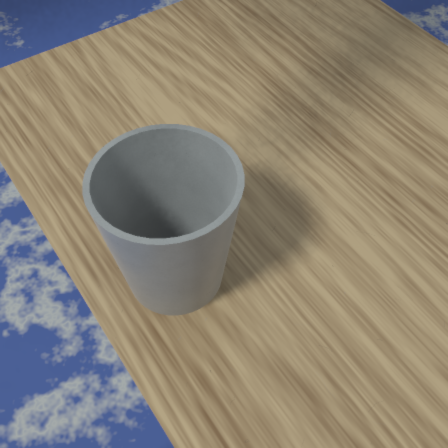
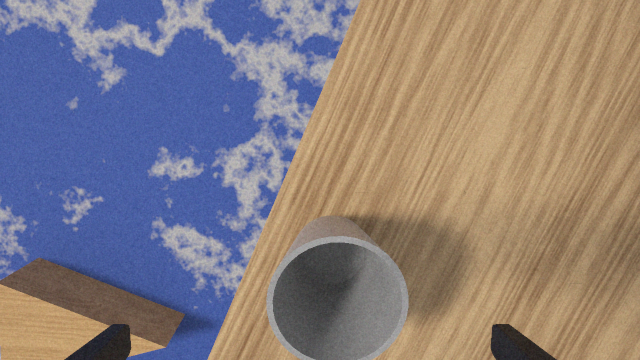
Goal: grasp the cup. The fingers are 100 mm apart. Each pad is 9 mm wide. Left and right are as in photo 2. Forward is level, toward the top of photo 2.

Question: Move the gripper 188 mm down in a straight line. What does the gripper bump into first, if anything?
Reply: Nothing
